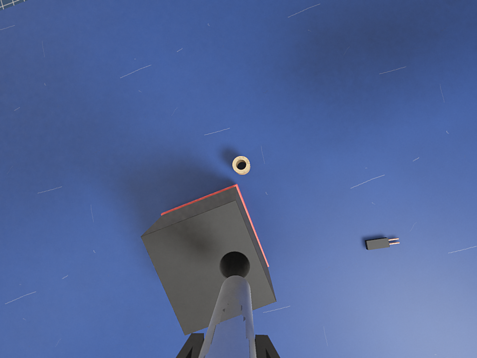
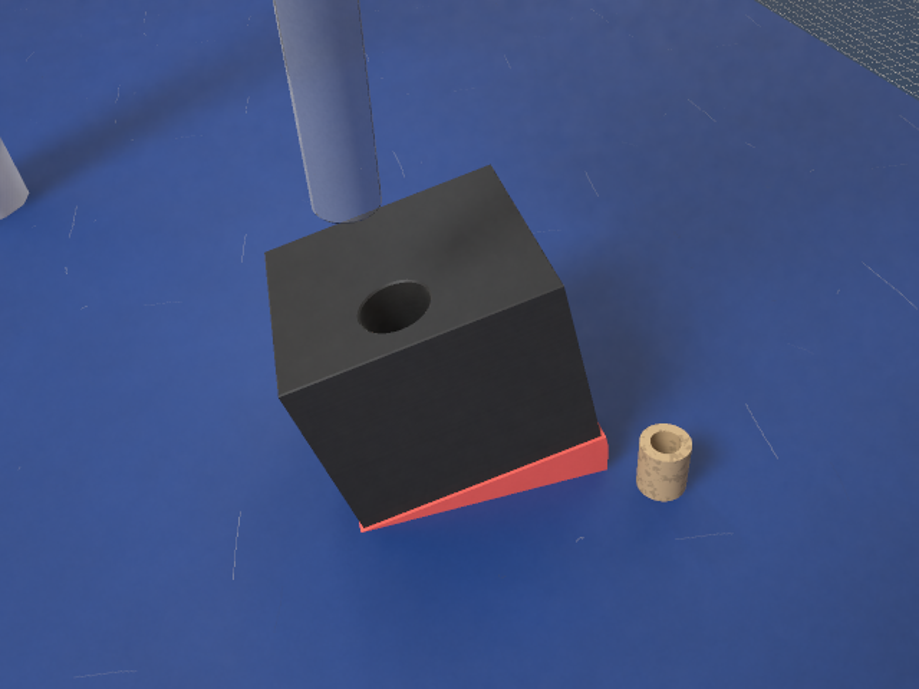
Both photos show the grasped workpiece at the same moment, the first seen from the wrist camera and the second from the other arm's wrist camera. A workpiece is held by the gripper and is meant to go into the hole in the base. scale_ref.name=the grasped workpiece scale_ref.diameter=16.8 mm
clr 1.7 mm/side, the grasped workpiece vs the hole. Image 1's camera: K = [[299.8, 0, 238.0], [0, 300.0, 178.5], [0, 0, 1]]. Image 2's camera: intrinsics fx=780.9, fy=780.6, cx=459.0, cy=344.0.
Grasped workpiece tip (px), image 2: x=347, y=205
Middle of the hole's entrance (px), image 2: x=394, y=305
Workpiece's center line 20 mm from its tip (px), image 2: x=335, y=130

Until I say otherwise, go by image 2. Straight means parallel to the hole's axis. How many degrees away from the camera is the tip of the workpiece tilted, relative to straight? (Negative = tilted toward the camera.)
4.9°

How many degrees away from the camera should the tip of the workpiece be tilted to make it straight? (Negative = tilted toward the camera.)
-4.9°
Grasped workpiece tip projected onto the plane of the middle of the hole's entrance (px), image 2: x=393, y=307

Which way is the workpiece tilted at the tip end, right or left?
Left

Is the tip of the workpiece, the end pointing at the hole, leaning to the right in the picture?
No
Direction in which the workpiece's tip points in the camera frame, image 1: [0.02, 0.13, 0.99]
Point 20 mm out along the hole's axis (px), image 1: x=234, y=279
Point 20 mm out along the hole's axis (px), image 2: x=368, y=247
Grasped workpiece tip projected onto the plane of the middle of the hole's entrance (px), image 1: x=235, y=266
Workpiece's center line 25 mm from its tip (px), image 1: x=234, y=302
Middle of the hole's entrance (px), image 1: x=234, y=266
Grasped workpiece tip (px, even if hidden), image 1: x=235, y=290
